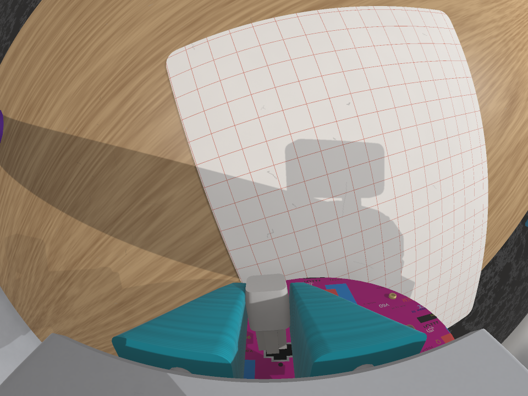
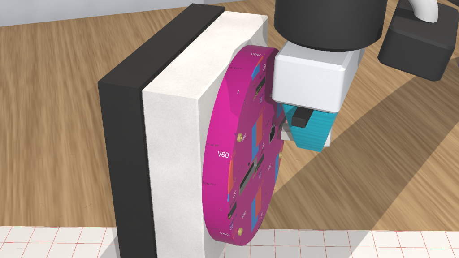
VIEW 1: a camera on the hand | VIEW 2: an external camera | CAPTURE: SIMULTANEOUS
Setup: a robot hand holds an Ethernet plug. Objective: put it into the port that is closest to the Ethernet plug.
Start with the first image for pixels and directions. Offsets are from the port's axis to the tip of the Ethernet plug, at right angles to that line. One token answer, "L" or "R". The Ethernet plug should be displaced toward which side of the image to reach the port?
R

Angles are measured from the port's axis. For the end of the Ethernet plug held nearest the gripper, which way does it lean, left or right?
left

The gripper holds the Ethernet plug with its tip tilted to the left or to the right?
The tip is tilted to the right.

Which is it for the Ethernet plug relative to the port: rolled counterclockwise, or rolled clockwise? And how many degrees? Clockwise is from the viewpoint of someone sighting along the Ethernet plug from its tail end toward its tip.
0 degrees

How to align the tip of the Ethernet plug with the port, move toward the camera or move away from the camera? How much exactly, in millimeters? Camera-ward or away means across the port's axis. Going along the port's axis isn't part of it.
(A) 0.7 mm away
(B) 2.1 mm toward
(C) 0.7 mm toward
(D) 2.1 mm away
D
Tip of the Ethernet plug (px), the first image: (272, 344)
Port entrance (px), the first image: (279, 350)
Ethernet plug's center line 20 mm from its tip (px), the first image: (268, 311)
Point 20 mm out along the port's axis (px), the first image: (281, 320)
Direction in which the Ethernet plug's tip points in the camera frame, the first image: [0.09, 0.97, 0.23]
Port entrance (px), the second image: (272, 134)
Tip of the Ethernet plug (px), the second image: (282, 131)
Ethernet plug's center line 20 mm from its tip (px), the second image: (310, 134)
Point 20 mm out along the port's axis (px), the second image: (299, 138)
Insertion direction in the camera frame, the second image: [-0.94, -0.16, 0.29]
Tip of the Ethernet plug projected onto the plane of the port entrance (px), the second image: (273, 129)
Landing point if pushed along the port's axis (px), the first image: (272, 353)

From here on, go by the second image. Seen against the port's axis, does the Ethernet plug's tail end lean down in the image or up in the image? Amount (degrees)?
Up, 3 degrees

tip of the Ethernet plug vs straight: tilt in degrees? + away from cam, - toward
-4°
